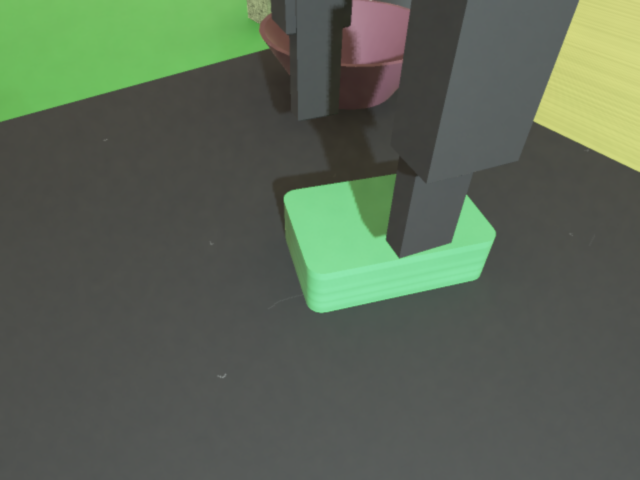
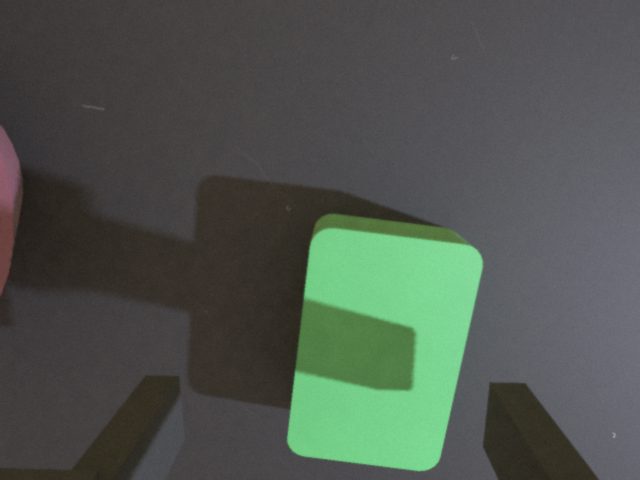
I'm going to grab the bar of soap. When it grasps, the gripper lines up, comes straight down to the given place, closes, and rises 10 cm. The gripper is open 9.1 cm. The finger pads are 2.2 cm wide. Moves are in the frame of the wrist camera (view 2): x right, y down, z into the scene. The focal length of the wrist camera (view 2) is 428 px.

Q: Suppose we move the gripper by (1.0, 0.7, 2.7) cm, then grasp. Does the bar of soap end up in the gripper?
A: Yes.
